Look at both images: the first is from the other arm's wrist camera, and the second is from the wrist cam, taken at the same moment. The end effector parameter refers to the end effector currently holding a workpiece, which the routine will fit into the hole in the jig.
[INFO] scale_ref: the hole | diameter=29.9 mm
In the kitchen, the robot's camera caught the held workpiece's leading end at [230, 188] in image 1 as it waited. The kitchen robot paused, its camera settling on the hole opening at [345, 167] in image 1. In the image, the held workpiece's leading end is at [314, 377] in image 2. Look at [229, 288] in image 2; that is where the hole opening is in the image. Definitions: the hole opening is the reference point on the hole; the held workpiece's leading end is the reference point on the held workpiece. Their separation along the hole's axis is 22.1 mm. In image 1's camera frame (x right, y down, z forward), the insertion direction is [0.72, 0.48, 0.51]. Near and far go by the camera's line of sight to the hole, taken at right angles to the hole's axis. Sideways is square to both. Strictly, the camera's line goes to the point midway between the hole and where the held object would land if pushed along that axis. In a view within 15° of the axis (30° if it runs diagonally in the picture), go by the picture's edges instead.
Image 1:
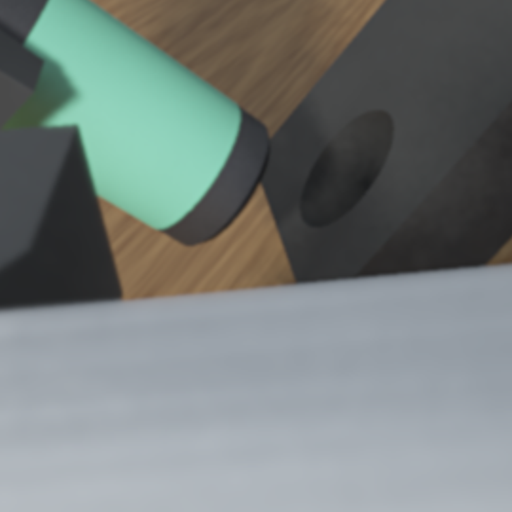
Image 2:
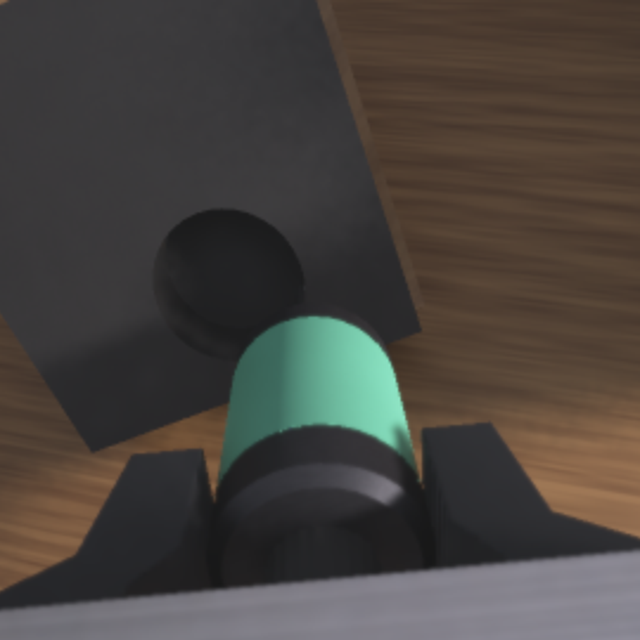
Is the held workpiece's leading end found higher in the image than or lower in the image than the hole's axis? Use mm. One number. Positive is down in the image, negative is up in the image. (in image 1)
16.9
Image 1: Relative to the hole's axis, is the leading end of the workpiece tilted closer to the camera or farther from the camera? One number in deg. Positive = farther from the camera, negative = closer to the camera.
0
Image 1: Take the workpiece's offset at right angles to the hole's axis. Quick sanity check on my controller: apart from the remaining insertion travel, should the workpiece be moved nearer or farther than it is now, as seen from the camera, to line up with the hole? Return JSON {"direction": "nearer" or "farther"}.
{"direction": "farther"}
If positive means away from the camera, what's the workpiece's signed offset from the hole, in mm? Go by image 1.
-7.8 mm
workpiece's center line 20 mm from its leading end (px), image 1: [145, 133]
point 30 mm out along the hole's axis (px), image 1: [235, 89]
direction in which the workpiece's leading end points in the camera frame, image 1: [0.72, 0.48, 0.51]
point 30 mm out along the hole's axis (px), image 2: [217, 344]
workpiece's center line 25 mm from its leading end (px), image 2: [317, 440]
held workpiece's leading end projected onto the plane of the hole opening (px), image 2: [312, 334]
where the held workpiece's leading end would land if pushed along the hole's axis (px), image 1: [313, 242]
